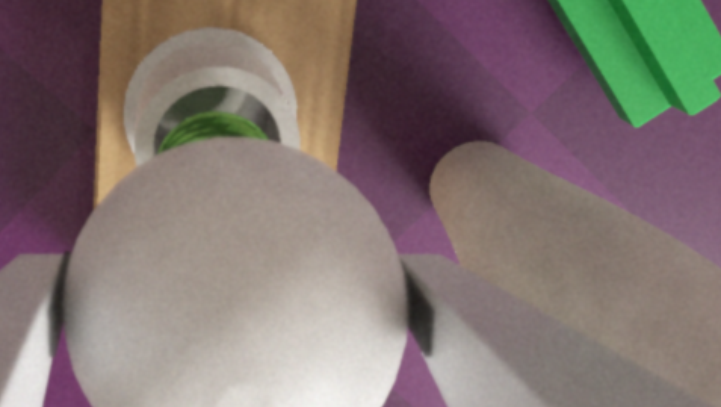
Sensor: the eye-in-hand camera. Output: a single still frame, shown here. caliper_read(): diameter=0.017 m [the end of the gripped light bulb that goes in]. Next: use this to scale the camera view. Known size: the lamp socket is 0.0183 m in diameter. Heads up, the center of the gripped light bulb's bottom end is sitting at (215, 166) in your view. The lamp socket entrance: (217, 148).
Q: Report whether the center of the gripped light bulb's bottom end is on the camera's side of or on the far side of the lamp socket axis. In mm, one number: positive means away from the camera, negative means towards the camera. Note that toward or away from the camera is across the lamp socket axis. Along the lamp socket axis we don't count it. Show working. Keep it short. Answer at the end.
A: Leading end at (215, 166), lamp socket at (217, 148)
Gap along the axis ≈ 4.7 mm
Pushed straight in, it lands at (213, 155)
Its miss has a component of 6.5 px away from the camera
Scale that way ≈ 6.71 px/mm
Offset = 6.5 / 6.71 = 1.0 mm
Answer: 1.0
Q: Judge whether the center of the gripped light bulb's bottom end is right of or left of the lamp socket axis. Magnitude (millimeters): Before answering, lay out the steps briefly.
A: Leading end at (215, 166), lamp socket at (217, 148)
Gap along the axis ≈ 4.7 mm
Pushed straight in, it lands at (213, 155)
Its miss has a component of 5.4 px left
Scale that way ≈ 7.05 px/mm
Offset = 5.4 / 7.05 = 0.8 mm
Answer: Left, 0.8 mm
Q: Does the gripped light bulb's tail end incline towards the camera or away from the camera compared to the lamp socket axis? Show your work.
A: If it were straight, the gripped light bulb would be seen about 19° from end-on
It's seen about 23° from end-on
Its tail end leans 23 - 19 = 4° away from the camera, so its leading end points towards the camera
Answer: Away
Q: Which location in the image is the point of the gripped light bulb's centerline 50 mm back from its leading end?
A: (242, 376)
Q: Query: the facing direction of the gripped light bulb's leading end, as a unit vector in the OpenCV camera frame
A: [0.00, -0.37, 0.93]
